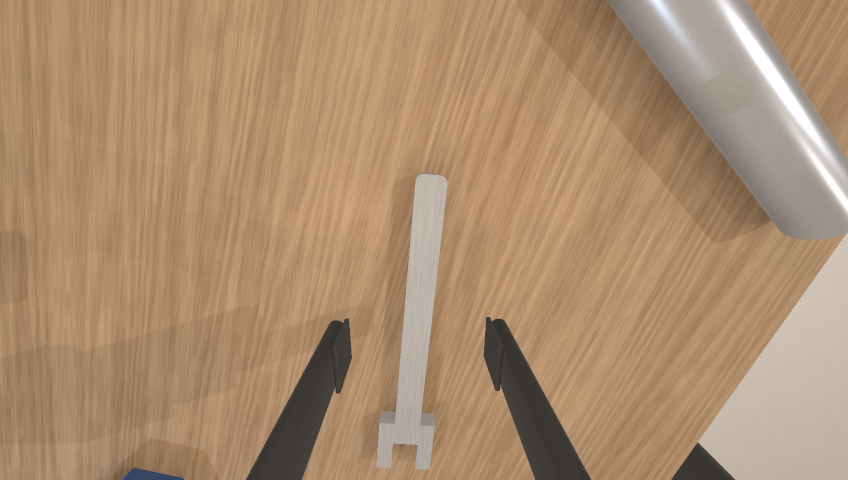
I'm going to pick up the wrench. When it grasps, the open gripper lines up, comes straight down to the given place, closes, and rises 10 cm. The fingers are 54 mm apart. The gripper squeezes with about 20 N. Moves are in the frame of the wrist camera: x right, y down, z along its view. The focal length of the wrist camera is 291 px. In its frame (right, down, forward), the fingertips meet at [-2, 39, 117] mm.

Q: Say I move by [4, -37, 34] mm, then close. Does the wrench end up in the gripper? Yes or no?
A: Yes

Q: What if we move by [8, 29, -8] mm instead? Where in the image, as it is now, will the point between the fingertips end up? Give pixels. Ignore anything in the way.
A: [439, 420]

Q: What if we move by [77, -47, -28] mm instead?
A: [666, 216]

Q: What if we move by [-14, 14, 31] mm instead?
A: [390, 344]

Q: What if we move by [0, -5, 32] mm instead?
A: [419, 307]
